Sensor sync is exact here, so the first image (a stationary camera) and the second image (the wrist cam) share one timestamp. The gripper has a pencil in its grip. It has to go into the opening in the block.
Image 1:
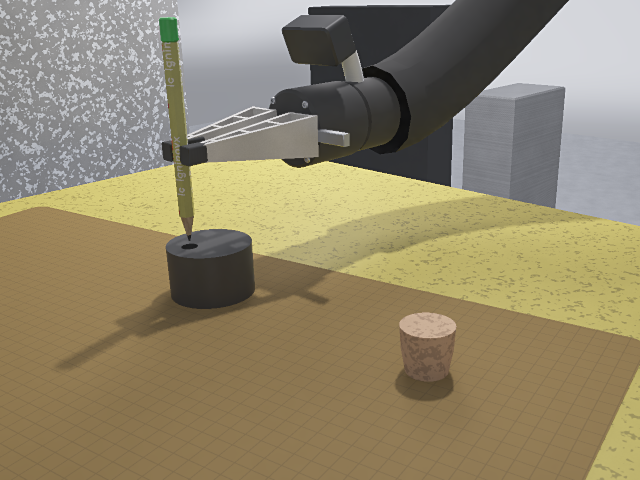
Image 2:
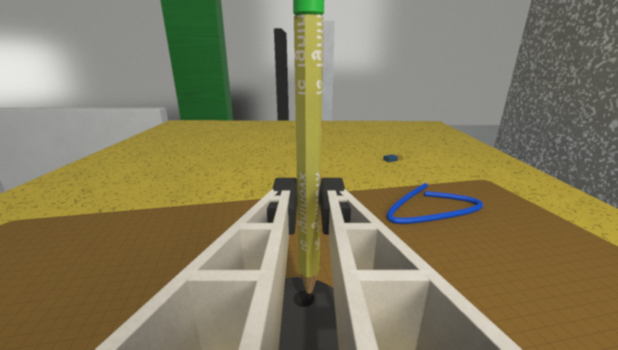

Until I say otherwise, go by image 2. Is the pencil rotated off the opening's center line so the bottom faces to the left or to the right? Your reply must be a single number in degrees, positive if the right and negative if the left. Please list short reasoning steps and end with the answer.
Bottom at (309, 297)
50 mm back along its center line: (309, 213)
If it were straight, that would be at (309, 213)
The difference has a component of 0.2 px to the left
At about 2.21 px/mm, that's 0.2 / 2.21 = 0.1 mm
Its back end leans asin(0.1 / 50) = 0° that way
=> 0
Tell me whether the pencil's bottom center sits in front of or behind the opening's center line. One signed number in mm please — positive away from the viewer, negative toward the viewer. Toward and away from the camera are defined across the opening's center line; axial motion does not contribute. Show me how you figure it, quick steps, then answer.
Image 2: bottom at (309, 297), opening at (304, 298)
Image 1: bottom at (189, 240), opening at (189, 246)
Let g be the gap along the axis, d the offset away from image 2's camera, and s the offset to the right in image 2
s ≈ 2.8 mm
In image 2 it looks 0.3 mm out along the axis: 0.7 g + 0.71 d - 0.01 s = 0.3
In image 1 it looks 3.8 mm out along the axis: 0.94 g - 0.19 d + 0.28 s = 3.8
Solving: g = 2.8 mm, d = -2.3 mm
=> -2.3
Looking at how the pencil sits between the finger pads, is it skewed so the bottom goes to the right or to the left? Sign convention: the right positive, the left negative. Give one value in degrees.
0
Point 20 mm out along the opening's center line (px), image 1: (186, 217)
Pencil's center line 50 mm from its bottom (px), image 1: (182, 168)
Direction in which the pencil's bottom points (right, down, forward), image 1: [0.03, 0.94, 0.34]
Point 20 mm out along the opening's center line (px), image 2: (303, 268)
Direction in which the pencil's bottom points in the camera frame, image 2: [0.00, 0.93, 0.38]
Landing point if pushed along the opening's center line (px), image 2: (309, 301)
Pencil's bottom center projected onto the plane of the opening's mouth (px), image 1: (189, 244)
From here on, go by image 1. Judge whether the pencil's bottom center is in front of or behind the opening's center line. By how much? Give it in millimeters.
Behind, 3.6 mm
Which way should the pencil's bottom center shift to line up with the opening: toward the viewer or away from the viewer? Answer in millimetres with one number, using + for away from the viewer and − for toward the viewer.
-3.6
